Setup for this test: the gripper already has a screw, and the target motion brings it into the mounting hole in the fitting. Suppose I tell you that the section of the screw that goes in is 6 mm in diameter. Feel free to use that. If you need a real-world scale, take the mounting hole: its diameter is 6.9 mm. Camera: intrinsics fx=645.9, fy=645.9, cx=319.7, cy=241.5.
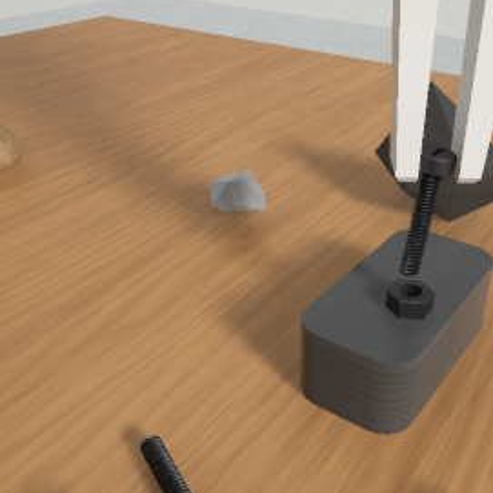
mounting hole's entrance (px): [411, 290]
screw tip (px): [408, 272]
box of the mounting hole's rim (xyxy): [399, 283, 422, 296]
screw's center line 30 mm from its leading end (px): [430, 182]
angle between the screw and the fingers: 6.2°
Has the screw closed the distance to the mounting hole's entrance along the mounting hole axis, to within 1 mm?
no
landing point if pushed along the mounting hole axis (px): [407, 282]
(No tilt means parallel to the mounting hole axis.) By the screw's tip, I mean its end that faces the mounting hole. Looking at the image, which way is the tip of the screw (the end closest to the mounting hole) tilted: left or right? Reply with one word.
left
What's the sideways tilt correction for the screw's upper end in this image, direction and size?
Left, 5.9°
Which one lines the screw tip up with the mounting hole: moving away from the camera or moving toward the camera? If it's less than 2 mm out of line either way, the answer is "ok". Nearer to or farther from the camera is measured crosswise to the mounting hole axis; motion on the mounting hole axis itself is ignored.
toward
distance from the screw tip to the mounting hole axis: 4 mm
